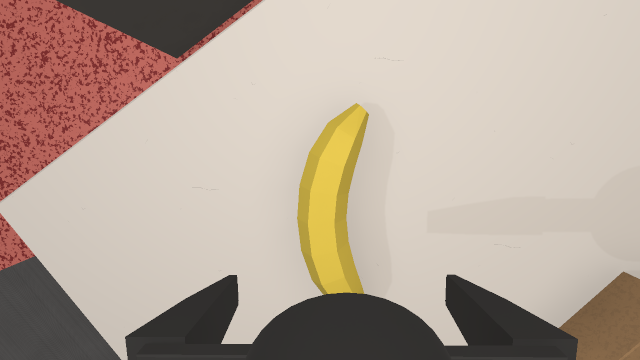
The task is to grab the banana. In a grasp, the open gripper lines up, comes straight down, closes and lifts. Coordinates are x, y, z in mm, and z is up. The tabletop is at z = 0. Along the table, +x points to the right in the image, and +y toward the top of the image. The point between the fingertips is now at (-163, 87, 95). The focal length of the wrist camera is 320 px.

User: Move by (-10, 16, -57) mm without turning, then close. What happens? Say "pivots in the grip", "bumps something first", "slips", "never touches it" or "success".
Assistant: never touches it
